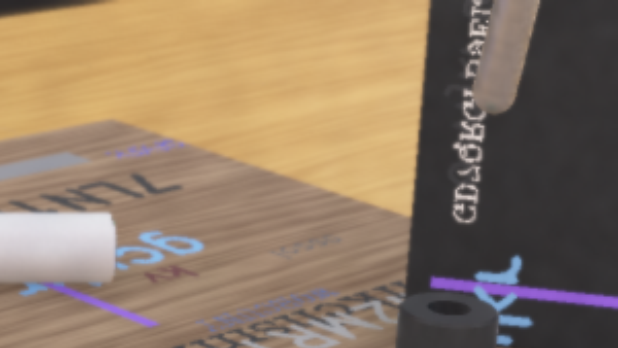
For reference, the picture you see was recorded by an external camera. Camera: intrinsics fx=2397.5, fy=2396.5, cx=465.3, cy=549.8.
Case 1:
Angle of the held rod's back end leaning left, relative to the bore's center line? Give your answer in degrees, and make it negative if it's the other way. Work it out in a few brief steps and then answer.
Tip at (489, 111)
10 mm back along its center line: (508, 34)
If it were straight, that would be at (497, 30)
The difference has a component of 11.6 px right
At about 8.32 px/mm, that's 11.6 / 8.32 = 1.4 mm
Its back end leans asin(1.4 / 10) = 8° that way, so its tip points left
So: -8
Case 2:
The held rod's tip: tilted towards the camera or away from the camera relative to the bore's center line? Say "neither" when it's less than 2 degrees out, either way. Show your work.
If it were straight, the held rod would be seen about 76° from end-on
It's seen about 70° from end-on
Its back end leans 76 - 70 = 6° towards the camera, so its tip points away from the camera
So: Away
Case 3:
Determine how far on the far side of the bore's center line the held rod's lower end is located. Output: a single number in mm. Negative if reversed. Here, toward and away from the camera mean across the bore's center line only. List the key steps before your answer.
Tip at (489, 111), bore at (449, 307)
Gap along the axis ≈ 24.5 mm
Pushed straight in, it lands at (470, 301)
Its miss has a component of 8.1 px away from the camera
Scale that way ≈ 2.57 px/mm
Offset = 8.1 / 2.57 = 3.2 mm
So: 3.2
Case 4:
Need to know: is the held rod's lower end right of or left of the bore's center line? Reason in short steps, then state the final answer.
Tip at (489, 111), bore at (449, 307)
Gap along the axis ≈ 24.5 mm
Pushed straight in, it lands at (470, 301)
Its miss has a component of 20.5 px right
Scale that way ≈ 7.95 px/mm
Offset = 20.5 / 7.95 = 2.6 mm
So: Right
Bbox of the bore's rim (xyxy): [427, 300, 471, 315]
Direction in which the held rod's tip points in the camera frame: [-0.23, 0.83, 0.51]
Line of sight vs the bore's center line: 71 degrees
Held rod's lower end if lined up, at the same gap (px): (467, 116)
